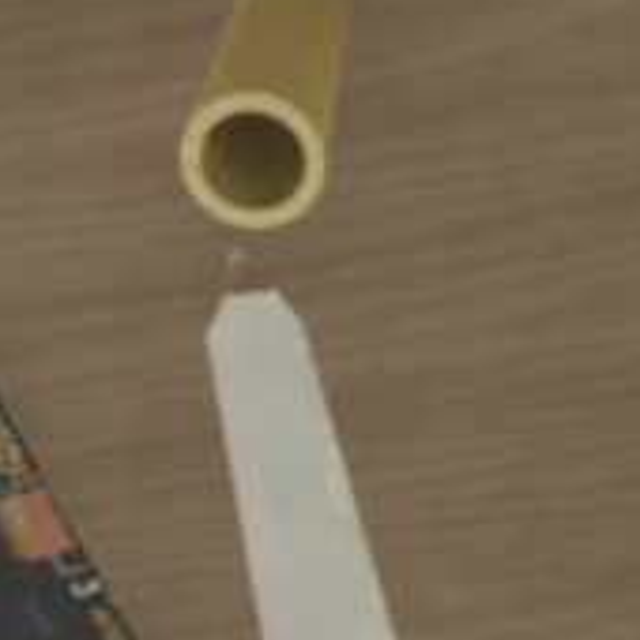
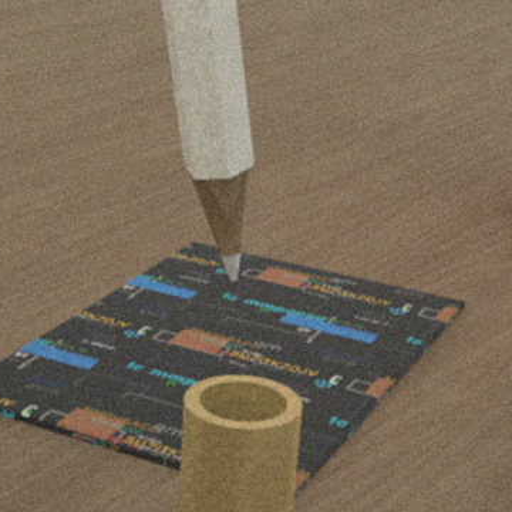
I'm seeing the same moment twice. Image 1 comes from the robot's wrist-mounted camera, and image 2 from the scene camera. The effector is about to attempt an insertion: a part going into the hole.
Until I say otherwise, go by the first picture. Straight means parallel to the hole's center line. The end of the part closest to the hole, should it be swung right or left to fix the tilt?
It should be swung right.
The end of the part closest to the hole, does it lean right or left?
It leans left.
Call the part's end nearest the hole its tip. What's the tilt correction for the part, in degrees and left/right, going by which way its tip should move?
12° right
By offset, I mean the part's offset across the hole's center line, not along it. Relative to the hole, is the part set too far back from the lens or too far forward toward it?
Too far back from the lens, 4.2 mm.
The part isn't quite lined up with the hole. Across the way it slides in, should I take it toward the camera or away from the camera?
toward
